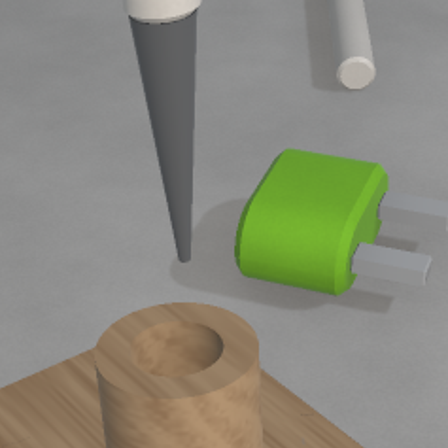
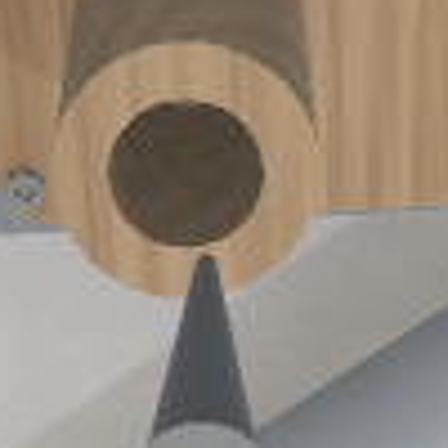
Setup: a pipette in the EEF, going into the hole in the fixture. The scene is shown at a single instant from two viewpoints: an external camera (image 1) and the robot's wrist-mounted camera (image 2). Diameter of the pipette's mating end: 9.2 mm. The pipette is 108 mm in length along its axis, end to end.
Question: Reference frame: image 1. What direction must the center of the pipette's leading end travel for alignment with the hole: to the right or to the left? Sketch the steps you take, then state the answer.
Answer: Tip at (184, 259), hole at (175, 348)
Gap along the axis ≈ 16.6 mm
Pushed straight in, it lands at (191, 349)
Its miss has a component of 16.0 px to the right
Scale that way ≈ 6.42 px/mm
Offset = 16.0 / 6.42 = 2.5 mm
Answer: left

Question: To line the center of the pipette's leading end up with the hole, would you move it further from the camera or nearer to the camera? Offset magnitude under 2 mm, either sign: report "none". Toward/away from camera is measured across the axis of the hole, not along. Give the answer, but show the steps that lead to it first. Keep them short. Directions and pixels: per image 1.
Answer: Image 1: tip at (184, 259), hole at (175, 348)
Image 2: tip at (206, 262), hole at (185, 174)
Let g be the gap along the axis, d the offset away from image 1's camera, and s the offset to the right in image 1
s ≈ 2.5 mm
In image 1 it looks 13.1 mm out along the axis: 0.81 g + 0.58 d = 13.1
In image 2 it looks 7.6 mm out along the axis: 0.37 g - 0.83 d + 0.41 s = 7.6
Solving: g = 16.6 mm, d = -0.5 mm
Answer: none

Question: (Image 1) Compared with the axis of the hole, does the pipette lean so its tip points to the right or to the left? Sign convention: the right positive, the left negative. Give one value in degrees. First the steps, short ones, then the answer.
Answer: Tip at (184, 259)
30 mm back along its center line: (168, 74)
If it were straight, that would be at (169, 73)
The difference has a component of 1.7 px to the left
At about 7.33 px/mm, that's 1.7 / 7.33 = 0.2 mm
Its tail end leans asin(0.2 / 30) = 0° that way
Answer: 0
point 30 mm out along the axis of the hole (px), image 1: (161, 179)
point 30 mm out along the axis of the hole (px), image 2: (183, 310)
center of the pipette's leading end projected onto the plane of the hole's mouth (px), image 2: (206, 191)

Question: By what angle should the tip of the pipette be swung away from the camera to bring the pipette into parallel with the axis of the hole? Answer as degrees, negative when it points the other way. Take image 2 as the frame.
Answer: 0

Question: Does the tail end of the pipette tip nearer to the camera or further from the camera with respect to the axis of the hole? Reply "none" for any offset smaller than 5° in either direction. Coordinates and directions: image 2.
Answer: none
